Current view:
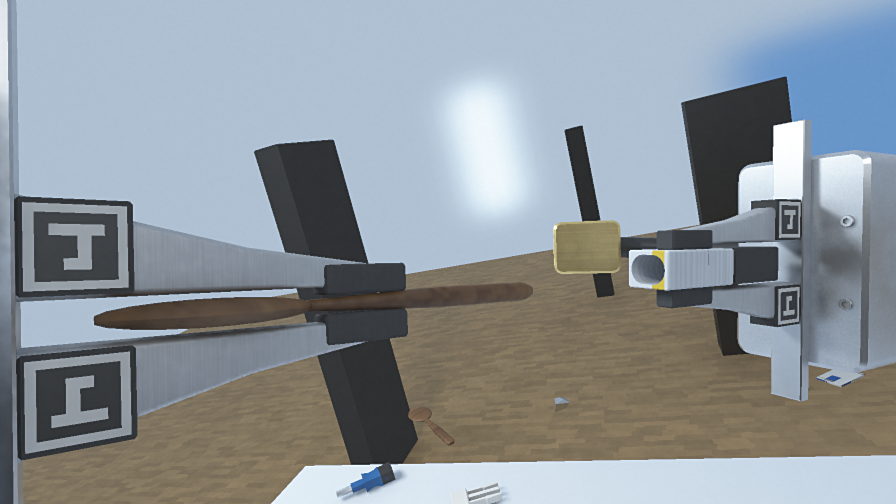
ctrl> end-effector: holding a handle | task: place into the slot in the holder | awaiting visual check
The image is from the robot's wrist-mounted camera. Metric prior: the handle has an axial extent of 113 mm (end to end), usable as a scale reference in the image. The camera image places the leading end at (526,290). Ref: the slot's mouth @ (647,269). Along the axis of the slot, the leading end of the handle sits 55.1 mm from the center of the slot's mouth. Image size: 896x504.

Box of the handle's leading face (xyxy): [519, 285, 533, 295]
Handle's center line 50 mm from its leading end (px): (389,300)
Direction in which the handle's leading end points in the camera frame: [0.80, -0.01, 0.60]
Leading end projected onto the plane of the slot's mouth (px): (649,281)
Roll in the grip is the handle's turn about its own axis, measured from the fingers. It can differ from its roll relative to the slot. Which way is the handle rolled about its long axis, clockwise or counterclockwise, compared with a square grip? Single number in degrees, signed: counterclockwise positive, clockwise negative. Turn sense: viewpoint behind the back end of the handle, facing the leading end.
0
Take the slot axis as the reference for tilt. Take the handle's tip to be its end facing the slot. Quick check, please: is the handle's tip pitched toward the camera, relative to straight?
No
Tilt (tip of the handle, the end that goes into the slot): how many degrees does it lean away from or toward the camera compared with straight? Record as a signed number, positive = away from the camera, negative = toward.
9°
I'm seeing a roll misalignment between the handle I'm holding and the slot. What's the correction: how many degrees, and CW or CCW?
5° CW
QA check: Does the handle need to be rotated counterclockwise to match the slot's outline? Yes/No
No
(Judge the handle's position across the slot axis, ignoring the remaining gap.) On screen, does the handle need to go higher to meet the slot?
Yes
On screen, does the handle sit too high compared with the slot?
No
